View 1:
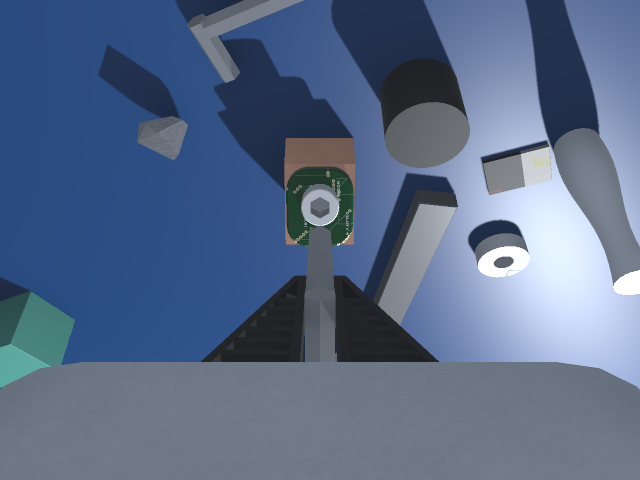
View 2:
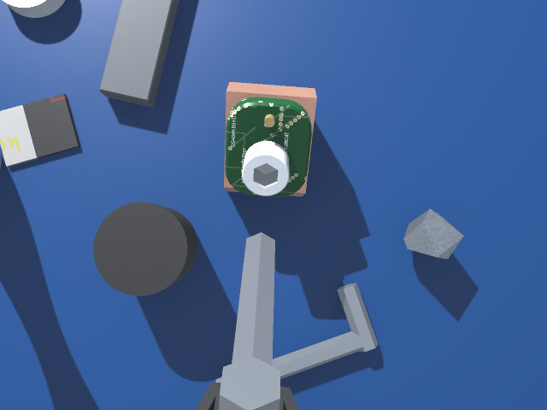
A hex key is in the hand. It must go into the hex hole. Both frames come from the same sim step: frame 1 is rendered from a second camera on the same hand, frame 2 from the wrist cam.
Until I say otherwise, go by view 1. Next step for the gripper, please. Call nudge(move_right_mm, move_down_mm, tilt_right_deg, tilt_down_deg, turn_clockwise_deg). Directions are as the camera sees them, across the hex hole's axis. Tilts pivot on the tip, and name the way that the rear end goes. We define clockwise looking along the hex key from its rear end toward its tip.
nudge(0.0, -0.1, 0, 0, 0)
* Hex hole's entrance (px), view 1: (320, 207)
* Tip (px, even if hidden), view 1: (320, 236)
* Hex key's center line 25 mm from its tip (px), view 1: (320, 258)
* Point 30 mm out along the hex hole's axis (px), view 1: (320, 226)
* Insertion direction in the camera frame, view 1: [0.00, -0.30, 0.96]
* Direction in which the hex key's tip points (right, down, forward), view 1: [0.00, -0.30, 0.96]
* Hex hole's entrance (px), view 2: (265, 175)
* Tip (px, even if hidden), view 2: (260, 245)
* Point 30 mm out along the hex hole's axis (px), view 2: (262, 220)
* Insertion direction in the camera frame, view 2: [0.02, -0.49, 0.87]
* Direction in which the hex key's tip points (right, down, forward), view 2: [0.02, -0.49, 0.87]
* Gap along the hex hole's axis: 43.0 mm
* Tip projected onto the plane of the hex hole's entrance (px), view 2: (265, 175)
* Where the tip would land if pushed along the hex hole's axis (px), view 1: (320, 207)
